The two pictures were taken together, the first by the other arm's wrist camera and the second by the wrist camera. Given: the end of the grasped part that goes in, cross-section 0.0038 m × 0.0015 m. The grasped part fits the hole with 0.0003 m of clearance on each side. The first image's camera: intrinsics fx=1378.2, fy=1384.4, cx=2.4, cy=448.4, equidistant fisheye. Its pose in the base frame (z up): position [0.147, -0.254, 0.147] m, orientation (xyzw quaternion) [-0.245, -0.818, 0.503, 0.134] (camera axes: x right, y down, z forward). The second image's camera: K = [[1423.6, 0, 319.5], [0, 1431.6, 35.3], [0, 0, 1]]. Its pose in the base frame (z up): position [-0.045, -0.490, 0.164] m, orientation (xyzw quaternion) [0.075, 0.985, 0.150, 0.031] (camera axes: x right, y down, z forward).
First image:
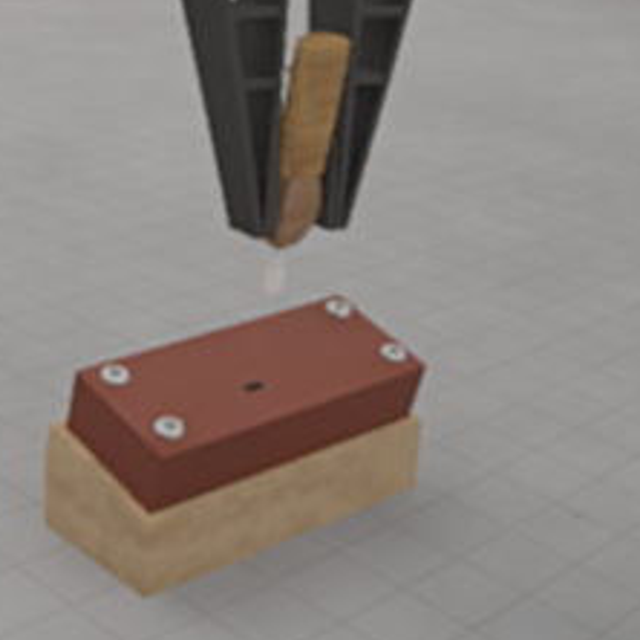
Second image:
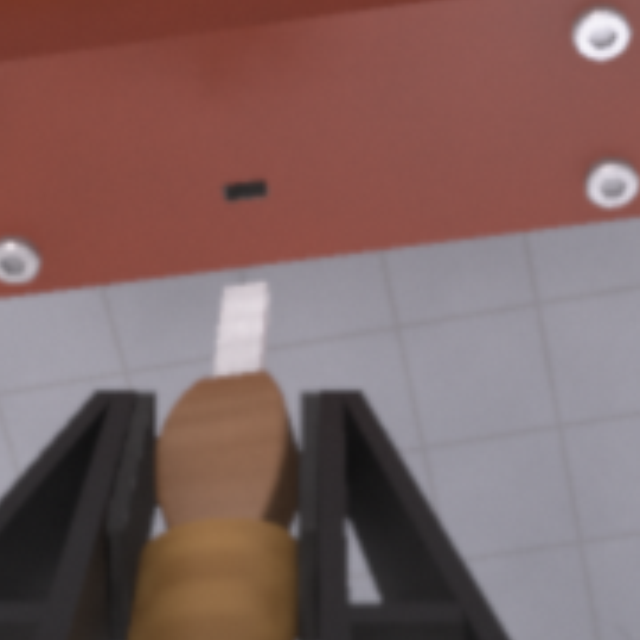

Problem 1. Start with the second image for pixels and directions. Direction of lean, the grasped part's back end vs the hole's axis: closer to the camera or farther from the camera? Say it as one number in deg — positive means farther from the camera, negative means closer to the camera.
-1
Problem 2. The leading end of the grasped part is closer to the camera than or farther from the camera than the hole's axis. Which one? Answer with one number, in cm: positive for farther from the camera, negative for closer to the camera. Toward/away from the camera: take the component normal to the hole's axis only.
-0.38
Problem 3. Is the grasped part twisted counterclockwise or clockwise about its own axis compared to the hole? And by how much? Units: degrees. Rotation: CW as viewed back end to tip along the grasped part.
Can't tell exactly from this view: somewhere between 8° clockwise and 20° counterclockwise. A closer look or another angle would help.
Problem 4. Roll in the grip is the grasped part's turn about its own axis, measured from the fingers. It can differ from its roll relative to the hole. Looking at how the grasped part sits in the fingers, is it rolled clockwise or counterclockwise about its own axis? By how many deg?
Unclear from this view: probably between 0° and 27° counterclockwise. A closer look or another angle would help.
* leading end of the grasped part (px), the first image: [269, 296]
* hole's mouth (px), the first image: [253, 386]
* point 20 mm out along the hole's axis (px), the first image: [276, 302]
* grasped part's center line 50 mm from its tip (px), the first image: [320, 56]
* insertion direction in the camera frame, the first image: [-0.11, 0.77, 0.63]
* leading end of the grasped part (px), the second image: [247, 291]
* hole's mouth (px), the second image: [245, 191]
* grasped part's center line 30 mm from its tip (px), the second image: [218, 581]
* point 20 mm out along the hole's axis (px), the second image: [235, 332]
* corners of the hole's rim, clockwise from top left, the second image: [222, 185], [264, 180], [268, 196], [226, 201]
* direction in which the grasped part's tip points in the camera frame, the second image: [0.02, -0.51, 0.86]
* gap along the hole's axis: 1.88 cm
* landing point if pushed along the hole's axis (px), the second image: [255, 161]
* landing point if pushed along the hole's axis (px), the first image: [249, 374]
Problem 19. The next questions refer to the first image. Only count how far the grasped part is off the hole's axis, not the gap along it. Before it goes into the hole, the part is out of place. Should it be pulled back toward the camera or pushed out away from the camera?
Pulled back
